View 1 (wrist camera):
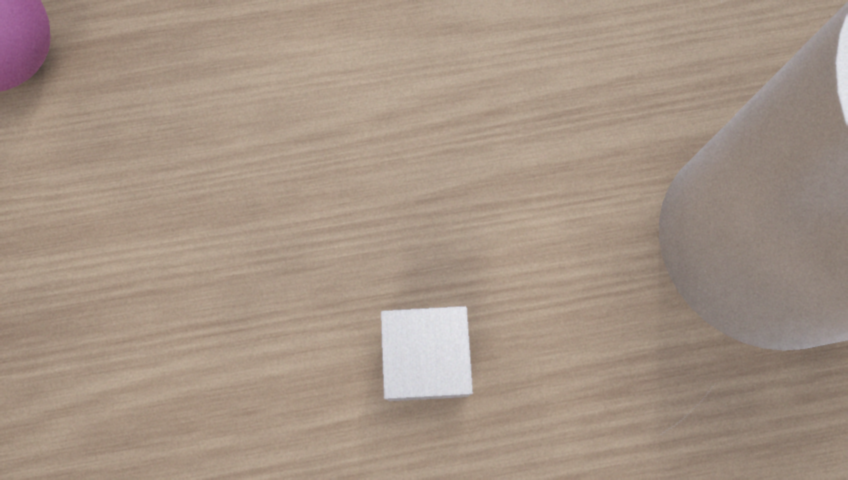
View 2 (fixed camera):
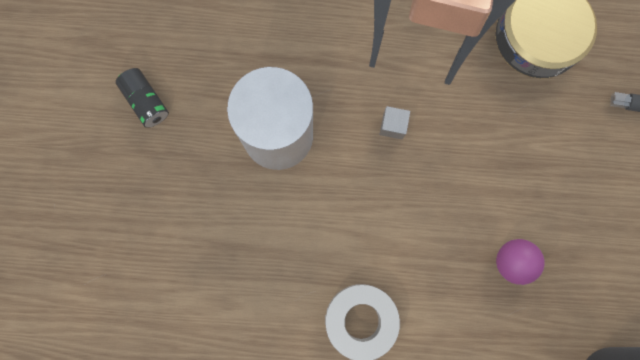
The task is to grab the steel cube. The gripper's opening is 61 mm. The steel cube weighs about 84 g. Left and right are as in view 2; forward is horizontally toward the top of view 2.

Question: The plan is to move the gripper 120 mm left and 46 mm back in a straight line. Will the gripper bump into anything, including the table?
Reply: Yes
